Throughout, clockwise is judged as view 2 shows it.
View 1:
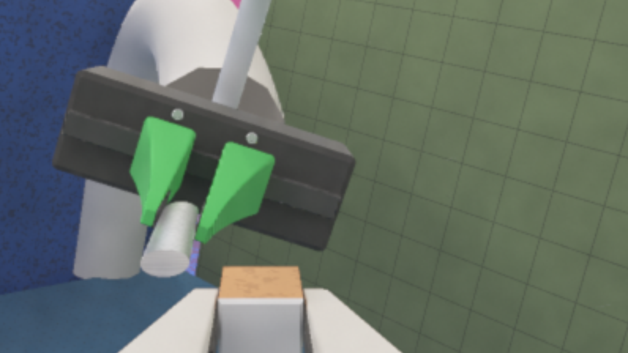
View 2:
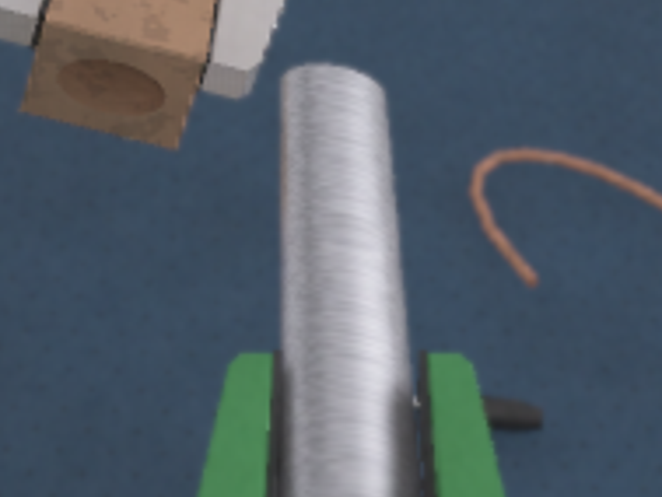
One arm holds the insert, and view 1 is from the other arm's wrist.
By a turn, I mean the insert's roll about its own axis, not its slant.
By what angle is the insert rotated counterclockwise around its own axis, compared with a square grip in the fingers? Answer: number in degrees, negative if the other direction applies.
-20
